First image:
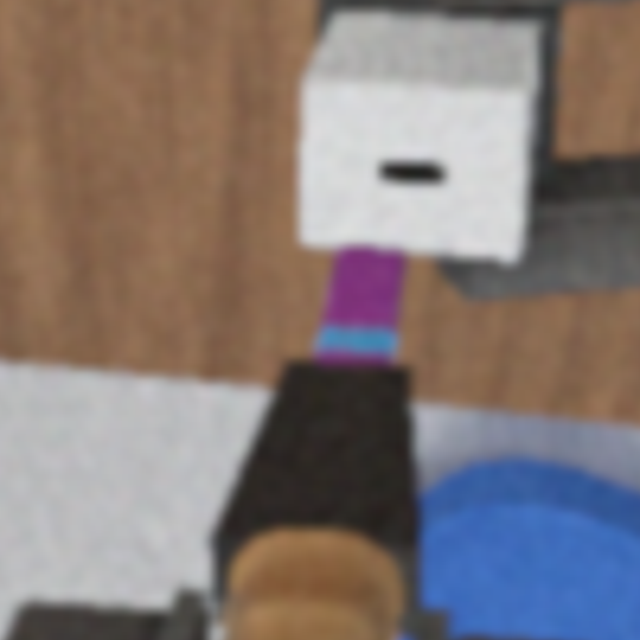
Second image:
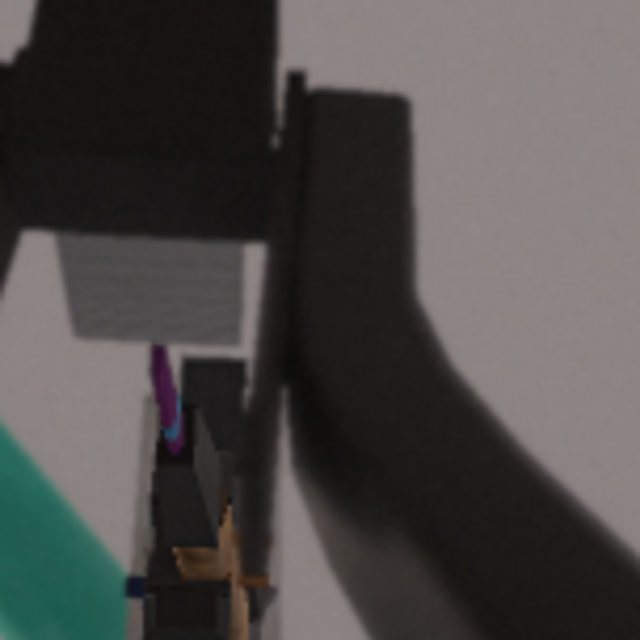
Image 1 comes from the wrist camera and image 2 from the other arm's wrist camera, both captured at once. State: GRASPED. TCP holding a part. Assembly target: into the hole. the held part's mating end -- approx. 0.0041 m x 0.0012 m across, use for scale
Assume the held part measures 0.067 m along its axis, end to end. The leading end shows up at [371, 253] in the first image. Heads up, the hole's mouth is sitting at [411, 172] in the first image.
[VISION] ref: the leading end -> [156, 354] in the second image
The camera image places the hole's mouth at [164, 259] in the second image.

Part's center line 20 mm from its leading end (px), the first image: [338, 455]
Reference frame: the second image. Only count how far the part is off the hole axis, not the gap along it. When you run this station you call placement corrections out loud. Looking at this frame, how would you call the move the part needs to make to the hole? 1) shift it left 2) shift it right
2
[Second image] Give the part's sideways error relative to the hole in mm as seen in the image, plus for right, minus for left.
-1 mm
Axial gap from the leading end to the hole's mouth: 16 mm
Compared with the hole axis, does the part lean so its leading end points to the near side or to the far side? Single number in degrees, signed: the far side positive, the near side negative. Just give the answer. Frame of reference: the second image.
3
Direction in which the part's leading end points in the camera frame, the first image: [0.00, -0.60, 0.80]
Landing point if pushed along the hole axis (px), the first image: [402, 153]
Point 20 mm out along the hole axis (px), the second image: [173, 385]
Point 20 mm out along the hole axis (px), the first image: [372, 307]
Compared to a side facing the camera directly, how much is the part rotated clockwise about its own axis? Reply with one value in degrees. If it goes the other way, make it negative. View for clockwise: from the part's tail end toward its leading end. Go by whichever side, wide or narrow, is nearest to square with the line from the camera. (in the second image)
-16
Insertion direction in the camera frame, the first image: [0.03, -0.53, 0.85]
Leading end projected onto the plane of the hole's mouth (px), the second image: [147, 251]
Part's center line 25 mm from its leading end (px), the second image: [188, 484]
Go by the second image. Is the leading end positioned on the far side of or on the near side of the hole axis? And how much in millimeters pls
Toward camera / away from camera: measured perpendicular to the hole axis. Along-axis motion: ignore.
1 mm to the far side
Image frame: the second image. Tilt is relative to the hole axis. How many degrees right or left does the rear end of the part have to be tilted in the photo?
5° left.
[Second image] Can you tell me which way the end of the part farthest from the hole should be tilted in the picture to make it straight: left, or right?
Left
